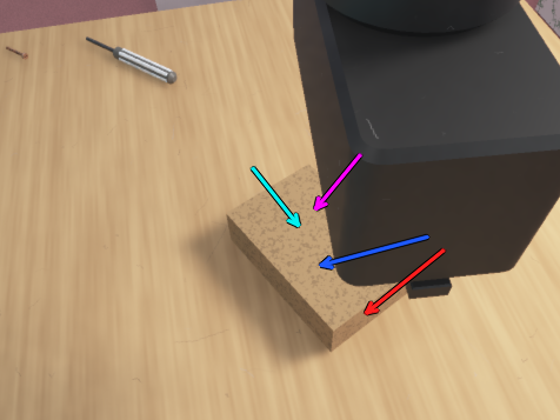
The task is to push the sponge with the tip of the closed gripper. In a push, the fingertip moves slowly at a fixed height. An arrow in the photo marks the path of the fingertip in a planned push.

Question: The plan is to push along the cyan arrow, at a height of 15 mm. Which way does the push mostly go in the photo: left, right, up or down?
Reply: down

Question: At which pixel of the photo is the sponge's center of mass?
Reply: (319, 251)

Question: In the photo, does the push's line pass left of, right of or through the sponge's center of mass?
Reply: Through it

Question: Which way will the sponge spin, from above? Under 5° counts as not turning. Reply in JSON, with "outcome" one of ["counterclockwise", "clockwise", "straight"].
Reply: {"outcome": "straight"}
